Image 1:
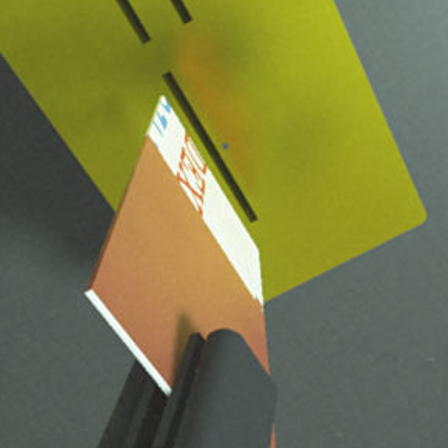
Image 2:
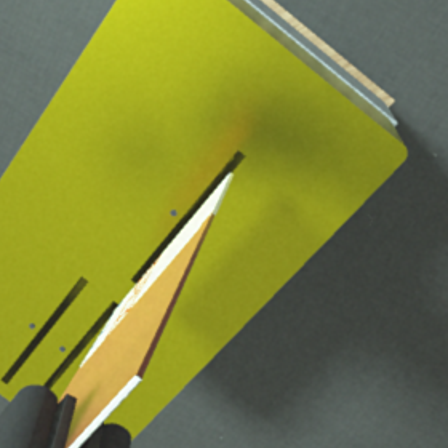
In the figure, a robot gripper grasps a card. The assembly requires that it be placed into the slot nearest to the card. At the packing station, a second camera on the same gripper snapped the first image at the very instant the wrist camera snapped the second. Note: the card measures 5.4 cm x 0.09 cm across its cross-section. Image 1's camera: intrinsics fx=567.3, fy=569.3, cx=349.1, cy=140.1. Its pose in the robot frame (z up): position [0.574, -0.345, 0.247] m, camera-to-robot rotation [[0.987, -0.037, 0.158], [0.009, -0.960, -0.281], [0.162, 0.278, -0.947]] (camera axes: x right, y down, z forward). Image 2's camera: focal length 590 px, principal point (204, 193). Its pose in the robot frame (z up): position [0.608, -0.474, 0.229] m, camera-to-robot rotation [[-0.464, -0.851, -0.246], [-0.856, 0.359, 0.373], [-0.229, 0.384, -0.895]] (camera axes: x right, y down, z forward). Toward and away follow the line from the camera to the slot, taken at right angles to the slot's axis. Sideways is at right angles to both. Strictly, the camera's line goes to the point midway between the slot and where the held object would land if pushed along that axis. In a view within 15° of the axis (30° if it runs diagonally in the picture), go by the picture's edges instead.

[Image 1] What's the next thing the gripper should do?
It's lined up and straight, so guide it straight in.
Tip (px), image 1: (212, 178)
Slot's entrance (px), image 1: (213, 152)
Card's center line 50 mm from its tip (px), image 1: (206, 281)
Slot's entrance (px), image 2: (184, 221)
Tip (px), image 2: (171, 245)
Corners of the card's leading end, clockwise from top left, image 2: (227, 176), (230, 178), (122, 306), (119, 304)
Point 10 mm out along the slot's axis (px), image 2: (177, 234)
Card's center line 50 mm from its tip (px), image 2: (113, 348)
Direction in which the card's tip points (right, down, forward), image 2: [0.18, -0.32, 0.93]
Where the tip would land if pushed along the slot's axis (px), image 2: (185, 220)
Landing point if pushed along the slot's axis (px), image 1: (213, 153)
